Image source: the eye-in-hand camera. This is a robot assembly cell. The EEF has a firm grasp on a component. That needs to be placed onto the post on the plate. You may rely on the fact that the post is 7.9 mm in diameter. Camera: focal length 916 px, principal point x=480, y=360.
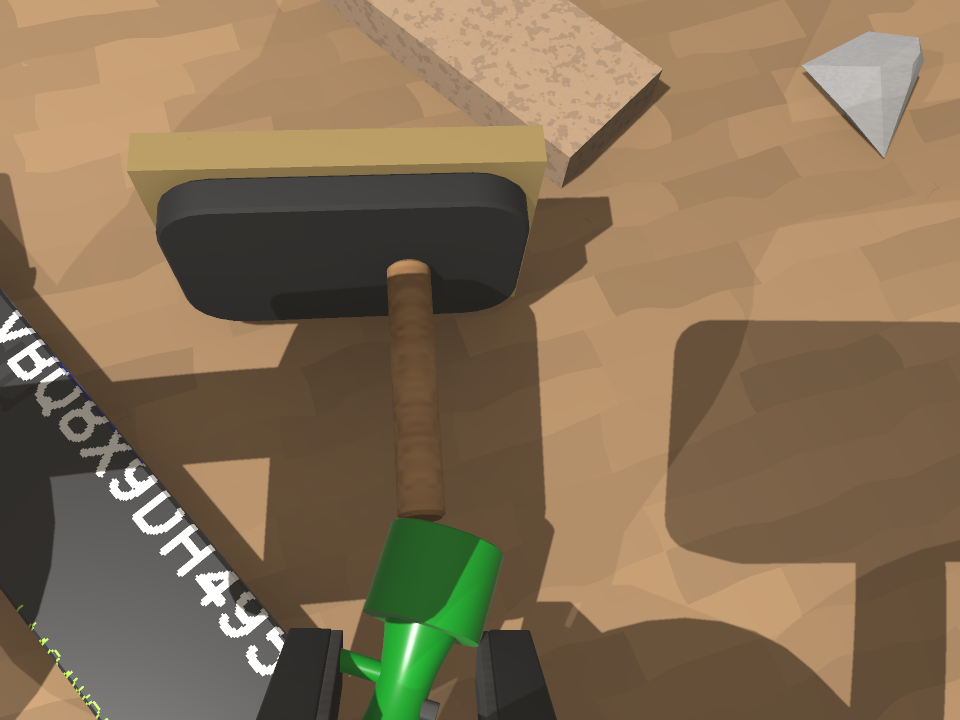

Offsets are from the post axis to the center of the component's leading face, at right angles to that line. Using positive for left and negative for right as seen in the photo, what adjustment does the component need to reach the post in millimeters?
+4.0 mm
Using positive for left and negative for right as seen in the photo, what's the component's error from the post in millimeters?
-4.0 mm
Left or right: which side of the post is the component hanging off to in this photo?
right
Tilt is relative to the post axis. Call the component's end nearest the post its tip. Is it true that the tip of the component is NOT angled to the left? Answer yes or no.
yes
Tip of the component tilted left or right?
Right
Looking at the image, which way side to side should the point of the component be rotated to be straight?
Left
